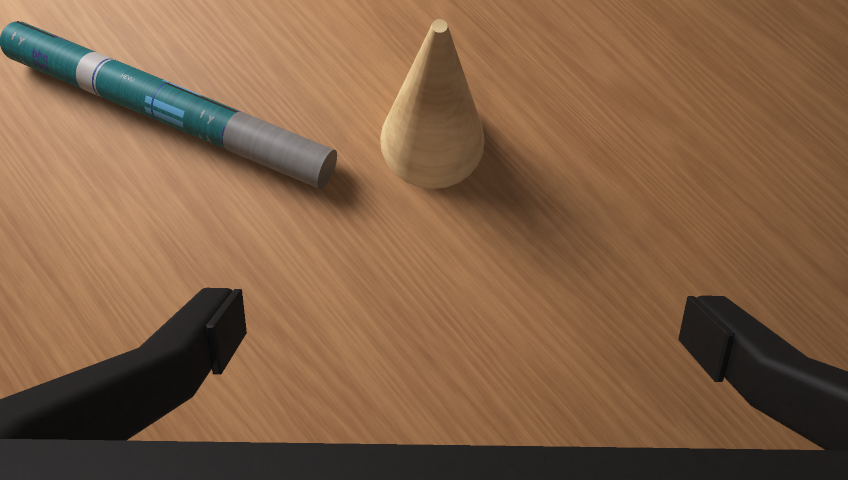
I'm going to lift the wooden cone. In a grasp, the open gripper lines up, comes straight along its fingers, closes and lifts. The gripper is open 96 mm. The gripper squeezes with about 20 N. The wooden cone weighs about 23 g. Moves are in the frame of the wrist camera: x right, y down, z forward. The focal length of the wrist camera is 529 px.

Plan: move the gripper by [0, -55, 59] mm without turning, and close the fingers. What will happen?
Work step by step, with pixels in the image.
Open fingertips: [304, 119] and [594, 124]
Their height above the table: 39 mm
Way in: clear.
The fingers overlap it by 2 mm from their tips.
They only catch its edge, so the first finger pushes it aside.
Answer: A finger catches its edge, and pushes it aside.

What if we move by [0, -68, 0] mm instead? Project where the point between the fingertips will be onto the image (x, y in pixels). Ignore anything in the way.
[464, 5]

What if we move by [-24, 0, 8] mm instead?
[359, 309]
